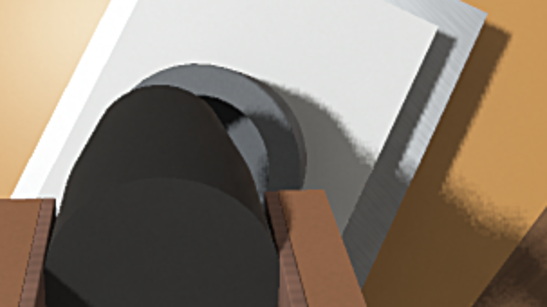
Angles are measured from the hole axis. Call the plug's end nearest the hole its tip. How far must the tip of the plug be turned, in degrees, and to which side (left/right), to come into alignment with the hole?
11 degrees, right
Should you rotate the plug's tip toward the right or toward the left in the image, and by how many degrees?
Toward the right, 11°
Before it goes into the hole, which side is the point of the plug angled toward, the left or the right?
It's angled toward the left.
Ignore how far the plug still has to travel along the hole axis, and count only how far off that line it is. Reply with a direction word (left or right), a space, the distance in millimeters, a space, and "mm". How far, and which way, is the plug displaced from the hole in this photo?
left 1.8 mm
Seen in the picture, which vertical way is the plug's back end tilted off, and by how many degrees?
Down, 26°
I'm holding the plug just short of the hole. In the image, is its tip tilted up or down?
Up
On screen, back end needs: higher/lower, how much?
Higher, 26°
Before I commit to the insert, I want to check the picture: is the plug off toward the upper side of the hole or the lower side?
It's off toward the upper side in the picture.
